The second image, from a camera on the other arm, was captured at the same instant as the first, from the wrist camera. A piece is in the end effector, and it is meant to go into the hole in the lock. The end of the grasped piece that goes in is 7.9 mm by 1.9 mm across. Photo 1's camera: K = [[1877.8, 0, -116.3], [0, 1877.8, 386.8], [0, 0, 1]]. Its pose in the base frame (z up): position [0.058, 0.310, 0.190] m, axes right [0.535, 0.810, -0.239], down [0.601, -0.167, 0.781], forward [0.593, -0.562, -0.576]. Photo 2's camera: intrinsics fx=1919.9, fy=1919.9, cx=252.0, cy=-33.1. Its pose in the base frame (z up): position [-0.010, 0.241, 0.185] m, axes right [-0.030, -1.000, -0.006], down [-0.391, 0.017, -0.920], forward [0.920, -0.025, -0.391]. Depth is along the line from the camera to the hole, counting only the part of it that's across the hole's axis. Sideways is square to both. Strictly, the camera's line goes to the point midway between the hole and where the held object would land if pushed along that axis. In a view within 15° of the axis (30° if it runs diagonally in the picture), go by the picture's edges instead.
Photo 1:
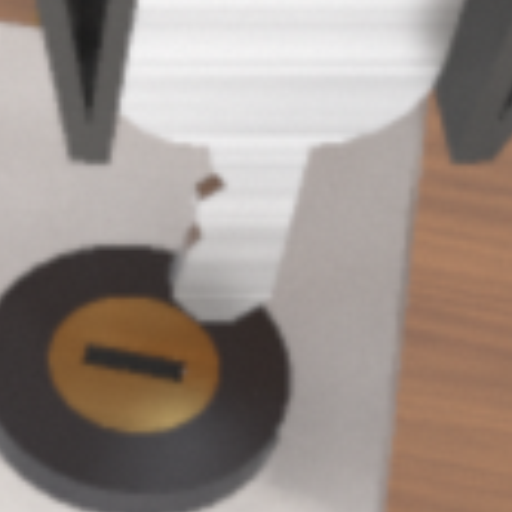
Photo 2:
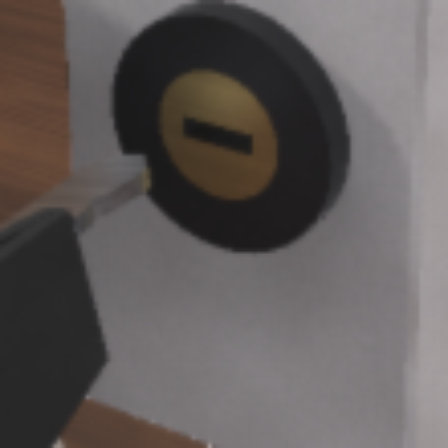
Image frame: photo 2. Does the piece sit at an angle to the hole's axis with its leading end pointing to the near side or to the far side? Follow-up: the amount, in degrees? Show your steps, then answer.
Leading end at (137, 162)
10 mm back along its center line: (76, 206)
If it were straight, that would be at (76, 206)
The difference has a component of 0.0 px to the far side
At about 7.3 px/mm, that's 0.0 / 7.3 = 0.0 mm
Its tail end leans asin(0.0 / 10) = 0° that way
Answer: 0 deg
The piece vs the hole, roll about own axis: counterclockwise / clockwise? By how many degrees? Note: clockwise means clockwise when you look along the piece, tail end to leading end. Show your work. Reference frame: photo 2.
Across its leading end, its midline runs from (134, 154) to (139, 171)
Matched to the hole, that would run from (136, 154) to (137, 171)
So it's rolled about 14° counterclockwise
Answer: counterclockwise, 14 deg
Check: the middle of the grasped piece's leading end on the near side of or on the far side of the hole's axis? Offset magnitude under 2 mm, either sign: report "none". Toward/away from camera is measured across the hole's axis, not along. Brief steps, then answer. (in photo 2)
Photo 2: leading end at (137, 162), hole at (217, 135)
Photo 1: leading end at (213, 312), hole at (133, 363)
Let g be the gap along the axis, d the offset away from photo 2's camera, and s the offset downward in photo 2
s ≈ -2.6 mm
In photo 2 it looks 8.0 mm out along the axis: 0.67 g + 0.74 d + 0.01 s = 8.0
In photo 1 it looks 5.5 mm across the axis (right is positive): 0.74 d - 0.67 s = 5.5
Solving: g = 6.4 mm, d = 5.1 mm
Answer: far side
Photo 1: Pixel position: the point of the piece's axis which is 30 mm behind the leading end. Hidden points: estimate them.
(276, 32)
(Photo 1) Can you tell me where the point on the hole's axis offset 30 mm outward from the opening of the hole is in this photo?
(179, 102)
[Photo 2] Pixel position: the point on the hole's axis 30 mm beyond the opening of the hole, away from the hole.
(32, 274)
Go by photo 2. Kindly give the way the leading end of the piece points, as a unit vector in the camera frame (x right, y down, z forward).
[0.53, -0.34, 0.78]
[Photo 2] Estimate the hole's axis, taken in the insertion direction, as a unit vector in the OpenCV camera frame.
[0.53, -0.34, 0.78]
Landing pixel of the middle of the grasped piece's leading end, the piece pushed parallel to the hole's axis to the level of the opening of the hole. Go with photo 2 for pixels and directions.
(172, 137)
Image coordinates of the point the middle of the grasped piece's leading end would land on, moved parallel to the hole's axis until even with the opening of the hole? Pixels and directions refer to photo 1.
(202, 360)
